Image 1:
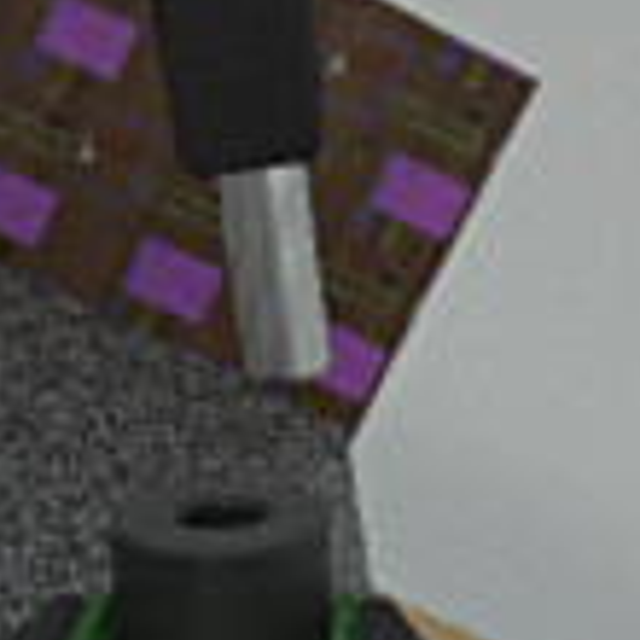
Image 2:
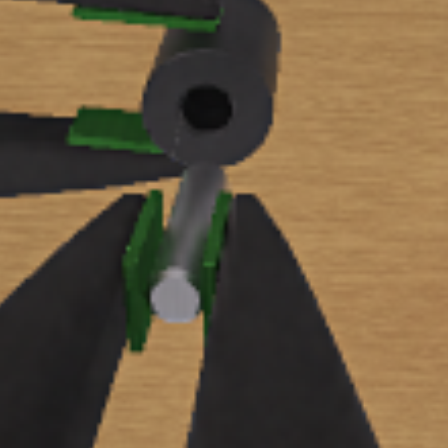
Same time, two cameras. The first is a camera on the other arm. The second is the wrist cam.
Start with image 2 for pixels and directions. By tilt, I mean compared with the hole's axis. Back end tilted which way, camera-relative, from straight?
Toward the camera.
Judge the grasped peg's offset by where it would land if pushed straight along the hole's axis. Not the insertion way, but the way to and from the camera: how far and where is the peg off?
5.9 mm too far from the camera
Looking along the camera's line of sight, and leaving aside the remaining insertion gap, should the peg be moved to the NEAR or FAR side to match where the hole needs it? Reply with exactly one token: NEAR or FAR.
NEAR
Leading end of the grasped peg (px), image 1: x=288, y=375
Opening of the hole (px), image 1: x=221, y=511
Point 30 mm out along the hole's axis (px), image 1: x=213, y=174
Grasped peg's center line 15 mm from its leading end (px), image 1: x=265, y=207
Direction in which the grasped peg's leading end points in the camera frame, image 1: [0.11, 0.90, 0.41]
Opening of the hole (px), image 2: x=206, y=111
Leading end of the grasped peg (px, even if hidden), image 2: x=205, y=183
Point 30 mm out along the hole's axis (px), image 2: x=185, y=205
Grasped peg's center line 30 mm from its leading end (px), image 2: x=182, y=269
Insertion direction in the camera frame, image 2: [0.01, -0.49, 0.87]
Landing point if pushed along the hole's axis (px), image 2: x=212, y=147
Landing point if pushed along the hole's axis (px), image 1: x=290, y=506
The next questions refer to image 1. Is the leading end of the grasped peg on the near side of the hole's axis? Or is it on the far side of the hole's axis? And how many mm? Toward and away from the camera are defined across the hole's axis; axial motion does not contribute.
Far side, 0.8 mm
